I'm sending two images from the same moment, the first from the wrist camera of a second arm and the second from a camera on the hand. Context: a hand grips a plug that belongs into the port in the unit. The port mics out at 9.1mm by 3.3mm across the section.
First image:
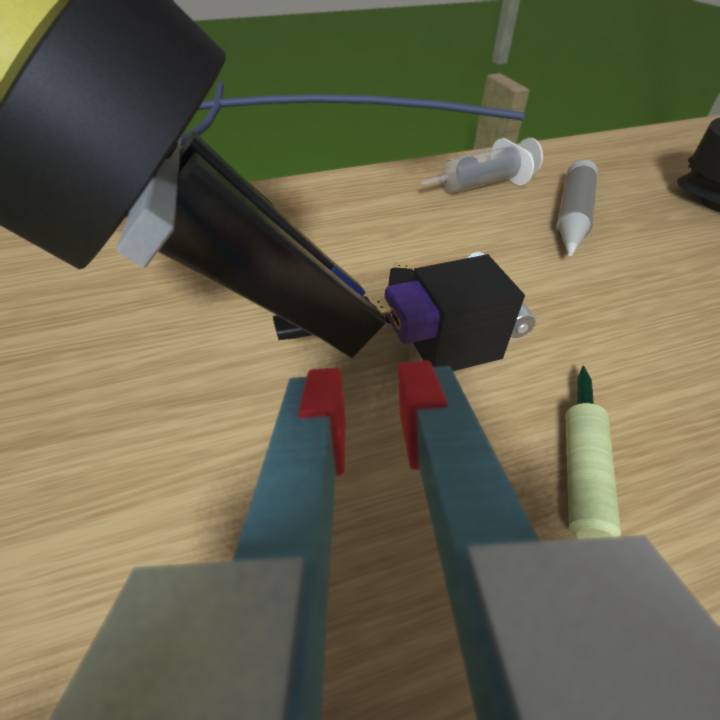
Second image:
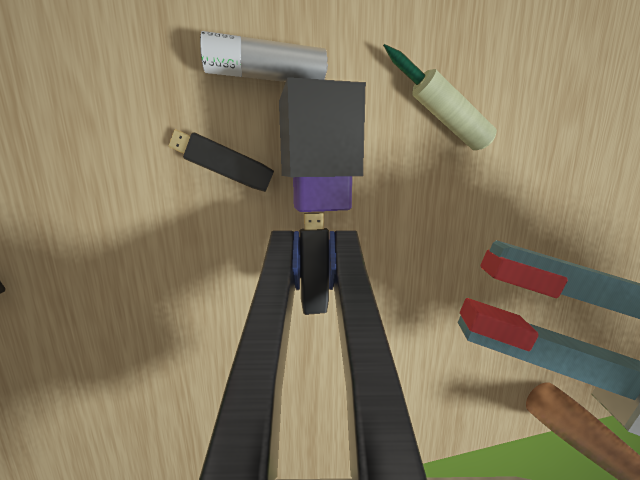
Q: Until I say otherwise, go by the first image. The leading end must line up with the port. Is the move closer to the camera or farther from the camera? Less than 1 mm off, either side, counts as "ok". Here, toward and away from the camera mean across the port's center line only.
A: Closer

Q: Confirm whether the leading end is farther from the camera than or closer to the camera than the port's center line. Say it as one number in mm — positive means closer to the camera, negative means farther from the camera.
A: -3

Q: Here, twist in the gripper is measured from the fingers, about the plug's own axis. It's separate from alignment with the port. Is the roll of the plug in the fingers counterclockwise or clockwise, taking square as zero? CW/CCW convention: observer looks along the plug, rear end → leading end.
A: Clockwise
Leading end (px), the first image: (387, 305)
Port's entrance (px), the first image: (395, 318)
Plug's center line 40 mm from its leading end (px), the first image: (288, 325)
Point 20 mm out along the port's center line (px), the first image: (346, 328)
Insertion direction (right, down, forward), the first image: [0.95, -0.22, 0.20]
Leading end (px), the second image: (313, 212)
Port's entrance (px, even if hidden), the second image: (326, 209)
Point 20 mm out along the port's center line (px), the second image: (326, 254)
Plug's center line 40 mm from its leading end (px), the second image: (314, 301)
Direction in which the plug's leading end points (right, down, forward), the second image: [-0.01, -0.97, -0.23]
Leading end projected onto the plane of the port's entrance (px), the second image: (313, 210)
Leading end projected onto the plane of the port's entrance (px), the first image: (390, 304)
